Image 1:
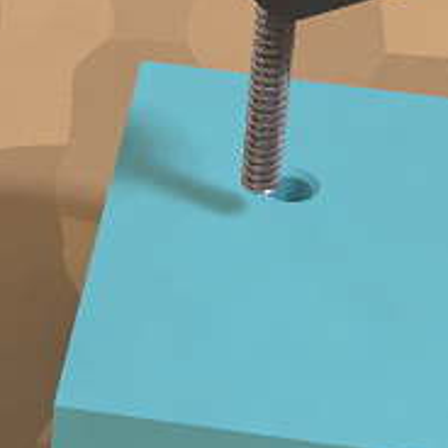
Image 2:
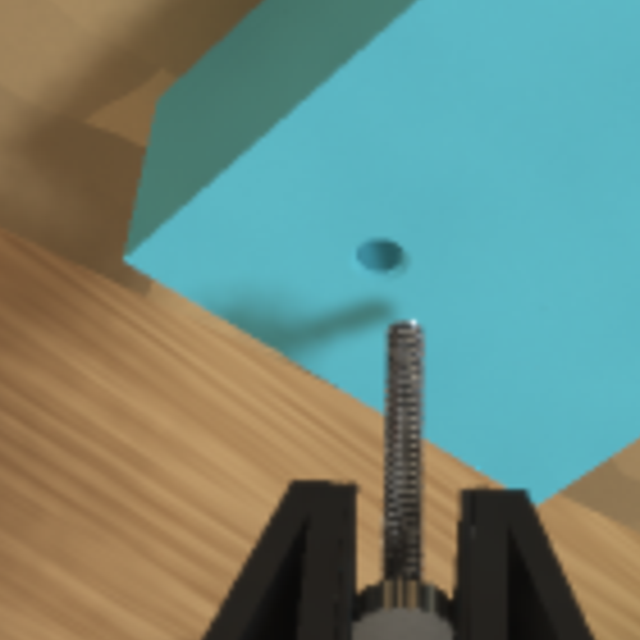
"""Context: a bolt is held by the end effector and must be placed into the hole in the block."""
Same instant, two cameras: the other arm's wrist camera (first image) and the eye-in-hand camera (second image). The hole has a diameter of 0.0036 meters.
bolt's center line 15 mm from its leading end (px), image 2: (403, 495)
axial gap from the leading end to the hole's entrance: 2.9 mm
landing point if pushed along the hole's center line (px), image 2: (406, 302)

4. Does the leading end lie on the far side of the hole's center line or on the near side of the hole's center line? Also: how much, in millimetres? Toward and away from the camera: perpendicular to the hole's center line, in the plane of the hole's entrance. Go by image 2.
far side, 4.5 mm

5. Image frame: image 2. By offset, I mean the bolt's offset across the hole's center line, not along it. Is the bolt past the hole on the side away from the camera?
Yes

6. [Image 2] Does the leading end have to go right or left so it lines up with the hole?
left
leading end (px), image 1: (260, 184)
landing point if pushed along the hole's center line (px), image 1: (256, 215)
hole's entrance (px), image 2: (379, 260)
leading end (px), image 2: (405, 330)
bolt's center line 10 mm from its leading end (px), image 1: (270, 74)
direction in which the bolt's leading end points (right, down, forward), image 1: [0.00, 0.70, 0.71]
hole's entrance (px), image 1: (289, 184)

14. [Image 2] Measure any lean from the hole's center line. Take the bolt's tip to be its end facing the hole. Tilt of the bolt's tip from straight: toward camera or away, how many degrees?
Toward, 3°

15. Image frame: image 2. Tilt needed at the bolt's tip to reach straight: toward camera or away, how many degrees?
Away, 3°
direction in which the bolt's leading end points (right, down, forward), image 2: [0.00, -0.65, 0.76]
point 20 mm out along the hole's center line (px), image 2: (364, 471)
